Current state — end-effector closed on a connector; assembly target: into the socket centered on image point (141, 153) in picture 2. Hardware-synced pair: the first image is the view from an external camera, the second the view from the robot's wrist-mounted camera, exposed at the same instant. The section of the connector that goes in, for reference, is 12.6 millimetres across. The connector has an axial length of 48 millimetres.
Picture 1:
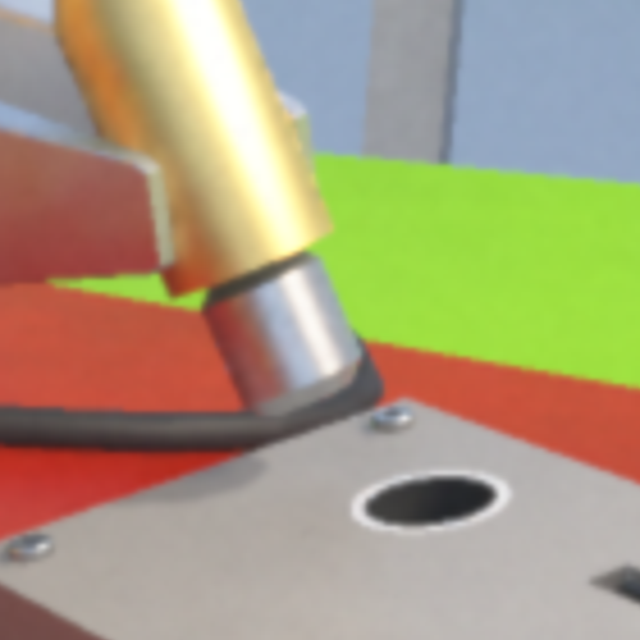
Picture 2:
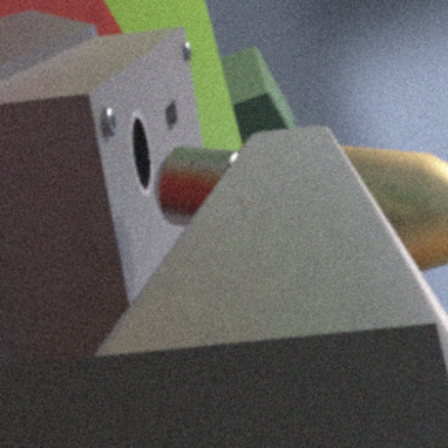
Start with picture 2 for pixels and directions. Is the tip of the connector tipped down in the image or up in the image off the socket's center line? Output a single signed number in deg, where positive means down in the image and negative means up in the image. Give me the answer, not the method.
-11
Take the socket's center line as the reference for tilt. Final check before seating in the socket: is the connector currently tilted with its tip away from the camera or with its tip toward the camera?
It is tilted with its tip 17° away from the camera.
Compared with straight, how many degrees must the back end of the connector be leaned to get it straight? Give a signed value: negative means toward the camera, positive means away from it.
+17°
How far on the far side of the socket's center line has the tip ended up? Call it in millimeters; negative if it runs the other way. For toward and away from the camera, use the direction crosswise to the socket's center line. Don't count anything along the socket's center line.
-15
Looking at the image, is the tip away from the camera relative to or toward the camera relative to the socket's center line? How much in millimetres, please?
Toward, 15 mm
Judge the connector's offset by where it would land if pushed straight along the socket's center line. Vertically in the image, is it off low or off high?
Low
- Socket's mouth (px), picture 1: [430, 501]
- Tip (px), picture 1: [309, 398]
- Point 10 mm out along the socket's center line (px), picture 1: [418, 401]
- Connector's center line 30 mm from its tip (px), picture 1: [184, 106]
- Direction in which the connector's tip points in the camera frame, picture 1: [0.39, 0.89, 0.23]
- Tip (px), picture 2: [168, 184]
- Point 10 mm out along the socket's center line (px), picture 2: [197, 147]
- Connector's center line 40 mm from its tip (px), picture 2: [416, 213]
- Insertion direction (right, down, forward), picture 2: [-0.99, 0.11, 0.06]
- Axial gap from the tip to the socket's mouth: 7 mm
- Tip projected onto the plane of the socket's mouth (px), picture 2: [123, 189]
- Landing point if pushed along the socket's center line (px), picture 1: [318, 467]
